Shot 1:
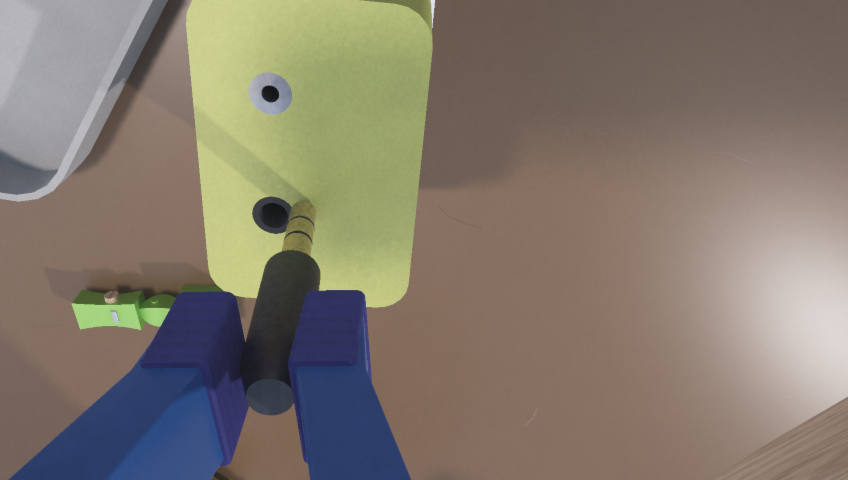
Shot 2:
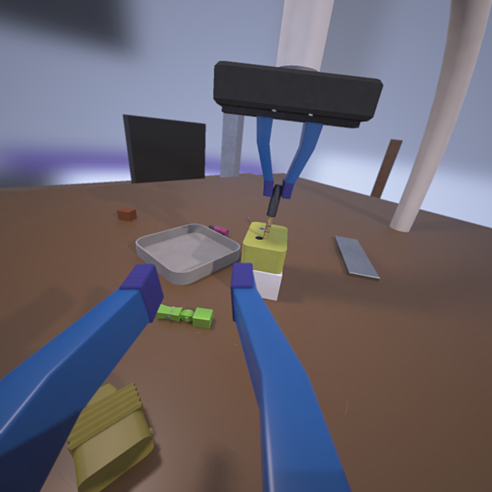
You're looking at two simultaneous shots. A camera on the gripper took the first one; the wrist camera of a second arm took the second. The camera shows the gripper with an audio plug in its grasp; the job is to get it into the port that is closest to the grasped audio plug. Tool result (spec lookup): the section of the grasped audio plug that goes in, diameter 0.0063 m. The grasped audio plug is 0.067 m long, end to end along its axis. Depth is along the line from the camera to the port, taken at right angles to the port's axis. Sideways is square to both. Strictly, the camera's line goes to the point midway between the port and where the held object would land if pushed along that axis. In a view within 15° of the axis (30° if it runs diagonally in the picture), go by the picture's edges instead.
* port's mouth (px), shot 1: (273, 215)
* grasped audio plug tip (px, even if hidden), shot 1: (303, 211)
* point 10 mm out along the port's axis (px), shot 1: (265, 236)
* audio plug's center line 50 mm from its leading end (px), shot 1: (281, 332)
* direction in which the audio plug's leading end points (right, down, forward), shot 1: [-0.08, -0.48, 0.88]
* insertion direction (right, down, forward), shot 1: [0.00, -0.53, 0.85]
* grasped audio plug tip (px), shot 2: (265, 238)
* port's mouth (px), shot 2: (259, 238)
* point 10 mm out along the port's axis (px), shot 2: (260, 230)
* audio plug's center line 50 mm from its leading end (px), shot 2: (275, 199)
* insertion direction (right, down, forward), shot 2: [-0.11, 0.88, 0.46]
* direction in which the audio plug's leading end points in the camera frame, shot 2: [-0.19, 0.89, 0.41]
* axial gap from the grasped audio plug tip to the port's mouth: 0.4 mm
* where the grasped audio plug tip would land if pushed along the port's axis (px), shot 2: (265, 238)
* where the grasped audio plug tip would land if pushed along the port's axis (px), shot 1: (304, 210)
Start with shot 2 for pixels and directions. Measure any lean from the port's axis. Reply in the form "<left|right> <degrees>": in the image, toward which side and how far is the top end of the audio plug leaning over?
right 5
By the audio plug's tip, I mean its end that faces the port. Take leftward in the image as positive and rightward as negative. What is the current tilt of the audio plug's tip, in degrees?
5°
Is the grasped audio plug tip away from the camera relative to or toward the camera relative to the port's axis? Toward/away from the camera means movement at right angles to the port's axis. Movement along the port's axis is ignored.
away
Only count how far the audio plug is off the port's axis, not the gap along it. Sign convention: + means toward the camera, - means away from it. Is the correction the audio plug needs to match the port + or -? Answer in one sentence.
The correction is +.
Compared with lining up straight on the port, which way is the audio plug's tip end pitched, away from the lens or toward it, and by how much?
Toward the lens, 4°
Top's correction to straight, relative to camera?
4° toward the camera.
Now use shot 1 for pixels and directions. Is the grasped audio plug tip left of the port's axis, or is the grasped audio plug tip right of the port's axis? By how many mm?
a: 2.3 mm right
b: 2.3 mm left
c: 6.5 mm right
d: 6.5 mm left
c
